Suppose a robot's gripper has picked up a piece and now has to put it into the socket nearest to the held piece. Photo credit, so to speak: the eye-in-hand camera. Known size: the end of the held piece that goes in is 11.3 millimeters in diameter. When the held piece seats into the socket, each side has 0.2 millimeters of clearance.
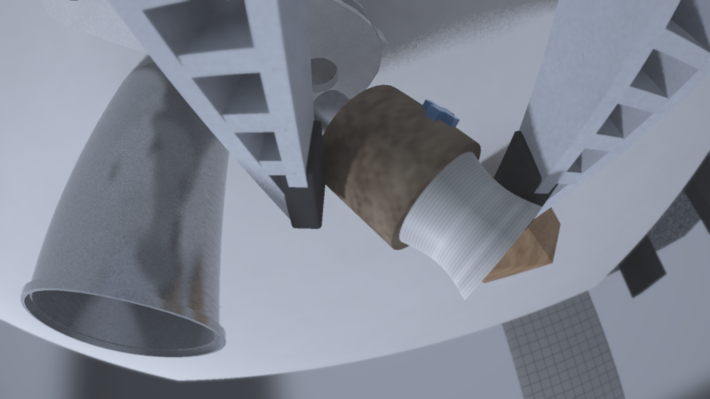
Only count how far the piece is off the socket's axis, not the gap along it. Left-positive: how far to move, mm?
1 mm

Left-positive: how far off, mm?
-1 mm

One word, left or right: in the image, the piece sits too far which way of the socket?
right

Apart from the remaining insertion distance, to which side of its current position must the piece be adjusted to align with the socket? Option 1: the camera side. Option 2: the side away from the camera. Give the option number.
1

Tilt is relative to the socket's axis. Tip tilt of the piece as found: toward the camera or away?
As found, the tip is tilted 4° toward the camera.

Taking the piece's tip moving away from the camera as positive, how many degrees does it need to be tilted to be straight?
4°

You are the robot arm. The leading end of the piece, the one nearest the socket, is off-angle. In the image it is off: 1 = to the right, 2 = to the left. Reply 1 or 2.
2

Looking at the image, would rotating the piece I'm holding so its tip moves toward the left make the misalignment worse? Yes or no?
Yes

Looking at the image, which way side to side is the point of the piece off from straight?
Left
